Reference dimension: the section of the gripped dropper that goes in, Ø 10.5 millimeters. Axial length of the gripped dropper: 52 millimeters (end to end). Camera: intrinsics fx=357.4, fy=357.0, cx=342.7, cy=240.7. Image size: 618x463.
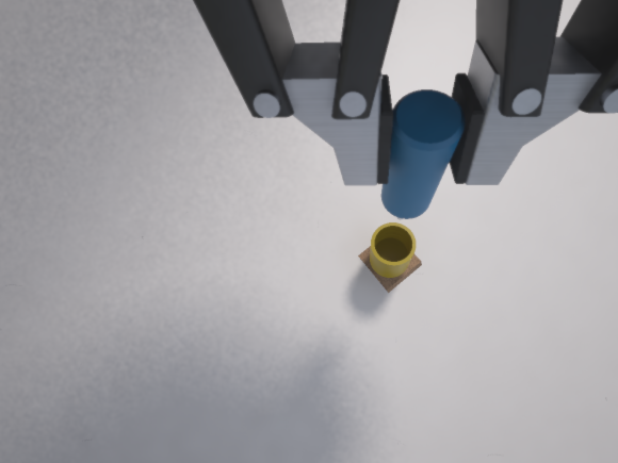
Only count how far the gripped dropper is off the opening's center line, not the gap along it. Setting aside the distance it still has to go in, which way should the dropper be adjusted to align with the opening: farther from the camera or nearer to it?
Nearer
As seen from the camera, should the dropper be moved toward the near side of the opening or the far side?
near
